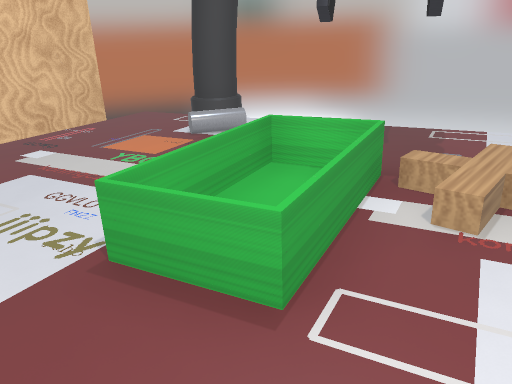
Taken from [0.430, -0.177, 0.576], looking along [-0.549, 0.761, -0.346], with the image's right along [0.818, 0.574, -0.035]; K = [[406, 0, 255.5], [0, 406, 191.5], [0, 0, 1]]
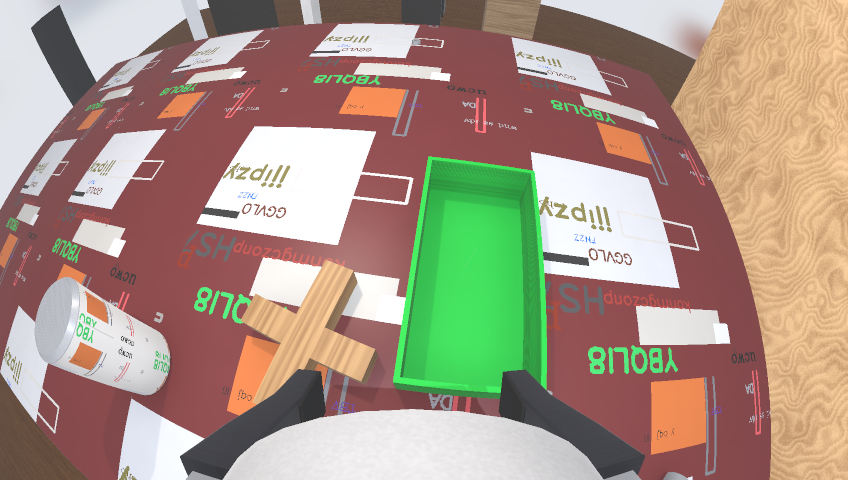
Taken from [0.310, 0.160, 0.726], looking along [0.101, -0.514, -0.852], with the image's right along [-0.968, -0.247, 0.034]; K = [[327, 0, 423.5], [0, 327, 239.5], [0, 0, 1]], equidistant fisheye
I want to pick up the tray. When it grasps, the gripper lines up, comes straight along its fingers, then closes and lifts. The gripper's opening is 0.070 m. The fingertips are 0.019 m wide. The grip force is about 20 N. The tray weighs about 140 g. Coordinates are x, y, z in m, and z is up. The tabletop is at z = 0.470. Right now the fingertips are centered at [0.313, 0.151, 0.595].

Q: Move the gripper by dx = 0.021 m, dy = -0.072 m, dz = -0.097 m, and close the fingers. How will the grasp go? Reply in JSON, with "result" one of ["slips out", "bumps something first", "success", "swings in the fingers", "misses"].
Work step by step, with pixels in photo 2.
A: Open fingertips: [362, 302] and [456, 303]
Their height above the table: 0.028 m
Way in: clear.
The fingers overlap it by 0.027 m from their tips.
Width at the pads: 0.007 m
Once gripped, the pads press on it head-on.
Weight: about 140 g
Center of mass: [473, 273]
The pads can hold that.
Answer: {"result": "success"}

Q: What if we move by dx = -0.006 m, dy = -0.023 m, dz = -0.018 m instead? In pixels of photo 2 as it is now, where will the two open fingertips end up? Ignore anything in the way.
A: [360, 351] and [511, 349]

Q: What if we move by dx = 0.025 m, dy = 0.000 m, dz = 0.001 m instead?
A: [268, 370] and [439, 378]

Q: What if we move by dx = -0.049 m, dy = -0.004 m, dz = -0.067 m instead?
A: [435, 417] and [548, 408]

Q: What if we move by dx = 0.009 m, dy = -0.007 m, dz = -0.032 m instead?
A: [327, 378] and [468, 380]
